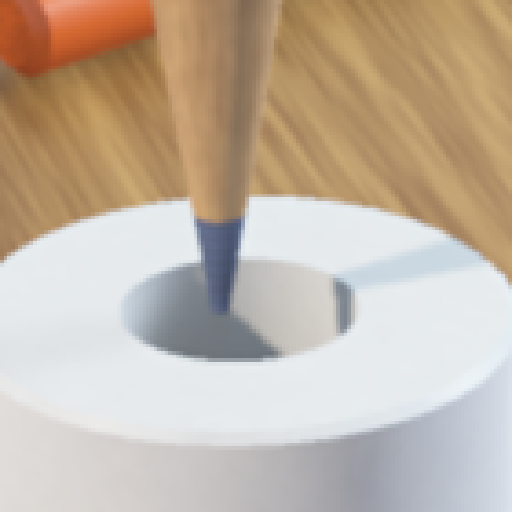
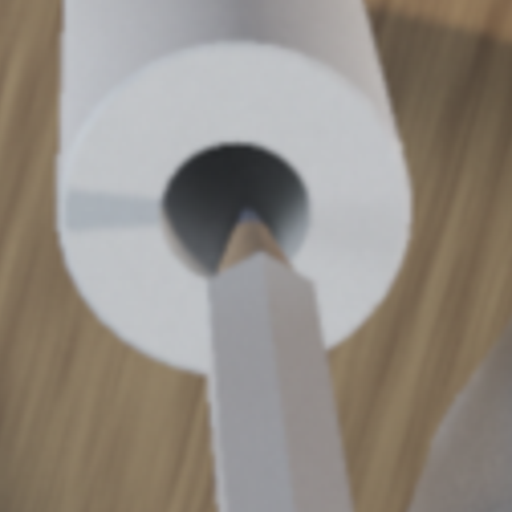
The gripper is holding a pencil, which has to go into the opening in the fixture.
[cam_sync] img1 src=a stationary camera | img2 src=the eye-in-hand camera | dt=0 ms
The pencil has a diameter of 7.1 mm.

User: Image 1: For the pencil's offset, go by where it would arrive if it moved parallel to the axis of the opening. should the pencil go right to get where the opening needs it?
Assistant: yes
